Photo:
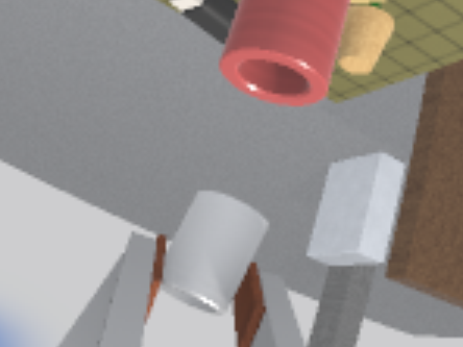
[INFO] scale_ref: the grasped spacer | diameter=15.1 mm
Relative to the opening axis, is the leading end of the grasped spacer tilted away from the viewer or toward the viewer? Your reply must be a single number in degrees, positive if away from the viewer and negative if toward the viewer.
1
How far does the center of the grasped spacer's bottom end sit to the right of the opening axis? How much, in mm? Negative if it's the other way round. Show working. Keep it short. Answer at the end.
Leading end at (232, 209), opening at (272, 80)
Gap along the axis ≈ 29.1 mm
Pushed straight in, it lands at (272, 80)
Its miss has a component of 0.1 px to the right
Scale that way ≈ 4.8 px/mm
Offset = 0.1 / 4.8 = 0.0 mm
=> 0.0
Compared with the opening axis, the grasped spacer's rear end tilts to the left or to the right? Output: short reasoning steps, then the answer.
Leading end at (232, 209)
10 mm back along its center line: (209, 254)
If it were straight, that would be at (217, 257)
The difference has a component of 7.8 px to the left
At about 5.32 px/mm, that's 7.8 / 5.32 = 1.5 mm
Its rear end leans asin(1.5 / 10) = 9° that way, so its leading end points to the right
=> Left
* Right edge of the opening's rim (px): (307, 90)
